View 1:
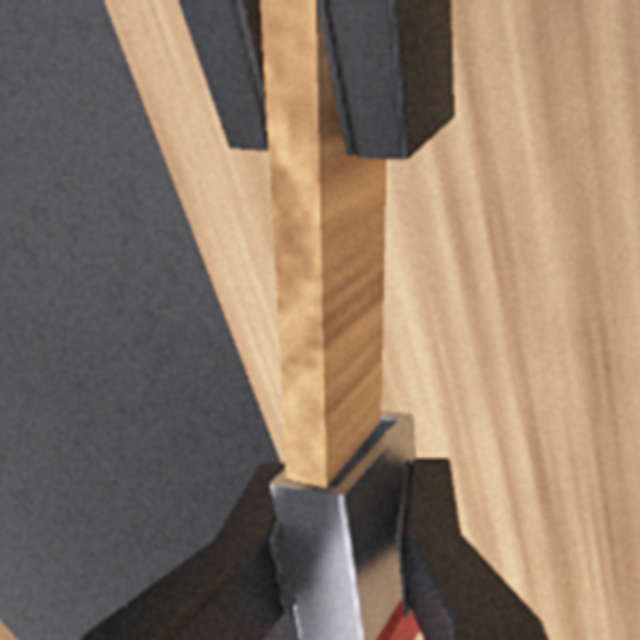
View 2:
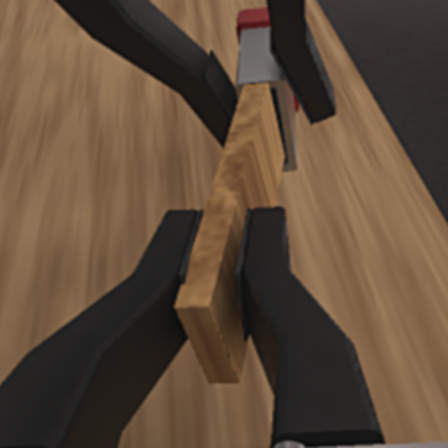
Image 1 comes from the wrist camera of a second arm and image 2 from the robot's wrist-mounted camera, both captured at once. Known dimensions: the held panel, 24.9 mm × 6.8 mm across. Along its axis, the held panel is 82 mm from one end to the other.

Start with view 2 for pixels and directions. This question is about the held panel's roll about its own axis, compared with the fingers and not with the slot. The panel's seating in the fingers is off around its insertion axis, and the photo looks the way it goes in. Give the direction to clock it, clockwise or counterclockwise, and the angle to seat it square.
clockwise, 7°
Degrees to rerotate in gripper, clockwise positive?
+7°
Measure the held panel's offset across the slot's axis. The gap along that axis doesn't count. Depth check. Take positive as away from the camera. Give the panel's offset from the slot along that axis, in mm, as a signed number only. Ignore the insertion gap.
-3.8
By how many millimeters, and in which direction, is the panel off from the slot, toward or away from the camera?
3.8 mm toward the camera
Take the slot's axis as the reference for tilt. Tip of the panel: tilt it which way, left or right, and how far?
7° to the left
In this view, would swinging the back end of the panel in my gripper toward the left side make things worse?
Yes
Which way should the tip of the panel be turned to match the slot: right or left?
Left
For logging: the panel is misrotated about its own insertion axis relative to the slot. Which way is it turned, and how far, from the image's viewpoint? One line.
counterclockwise 3 degrees
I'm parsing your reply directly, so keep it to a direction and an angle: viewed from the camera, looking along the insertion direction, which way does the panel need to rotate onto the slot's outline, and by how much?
clockwise 3°
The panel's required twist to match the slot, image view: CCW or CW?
CW
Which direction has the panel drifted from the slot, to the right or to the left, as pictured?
It has drifted to the left.
